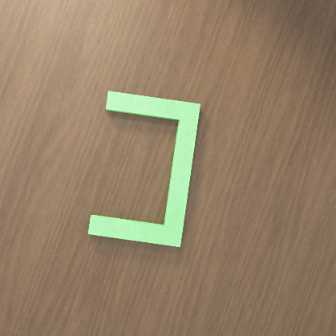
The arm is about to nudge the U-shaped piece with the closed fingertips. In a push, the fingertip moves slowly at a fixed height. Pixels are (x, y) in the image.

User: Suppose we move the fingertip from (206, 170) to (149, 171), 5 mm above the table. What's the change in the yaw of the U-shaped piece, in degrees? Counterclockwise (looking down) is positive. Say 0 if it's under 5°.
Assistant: 0
